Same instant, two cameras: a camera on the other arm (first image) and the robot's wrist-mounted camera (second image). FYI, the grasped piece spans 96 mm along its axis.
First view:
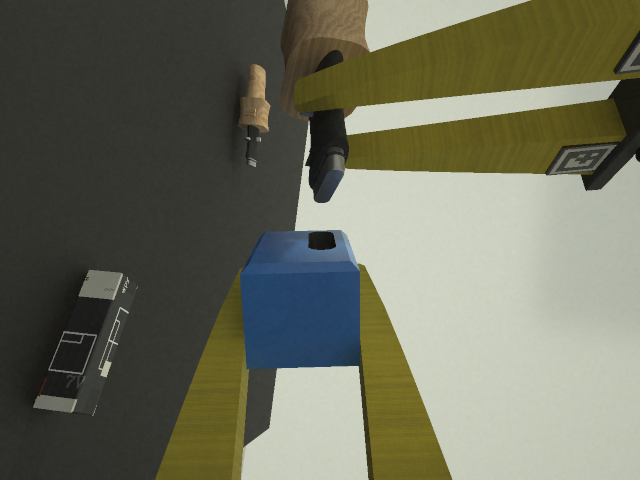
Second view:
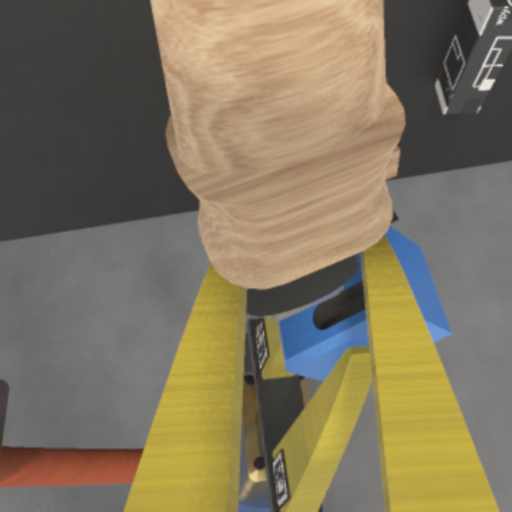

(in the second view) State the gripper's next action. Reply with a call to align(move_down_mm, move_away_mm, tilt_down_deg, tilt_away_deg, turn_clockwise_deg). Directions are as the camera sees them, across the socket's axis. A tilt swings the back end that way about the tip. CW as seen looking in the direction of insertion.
align(-3.3, -0.2, 23, 28, 14)

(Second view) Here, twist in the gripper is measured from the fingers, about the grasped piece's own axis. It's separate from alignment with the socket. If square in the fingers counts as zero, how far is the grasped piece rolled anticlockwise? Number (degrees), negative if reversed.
23

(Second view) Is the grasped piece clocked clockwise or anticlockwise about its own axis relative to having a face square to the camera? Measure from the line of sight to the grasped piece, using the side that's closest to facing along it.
Anticlockwise
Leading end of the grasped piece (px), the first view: (328, 187)
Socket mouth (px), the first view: (321, 239)
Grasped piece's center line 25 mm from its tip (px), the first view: (325, 117)
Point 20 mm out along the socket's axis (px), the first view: (320, 173)
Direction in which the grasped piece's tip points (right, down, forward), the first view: [0.03, 0.93, -0.38]
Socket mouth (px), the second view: (346, 303)
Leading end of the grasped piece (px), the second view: (304, 299)
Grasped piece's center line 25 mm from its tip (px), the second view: (299, 246)
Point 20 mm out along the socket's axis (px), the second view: (300, 283)
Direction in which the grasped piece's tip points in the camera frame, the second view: [0.02, 0.61, 0.79]
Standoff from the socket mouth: 16 mm
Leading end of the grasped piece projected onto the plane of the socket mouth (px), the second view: (341, 314)
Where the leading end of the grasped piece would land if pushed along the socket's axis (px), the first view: (329, 241)
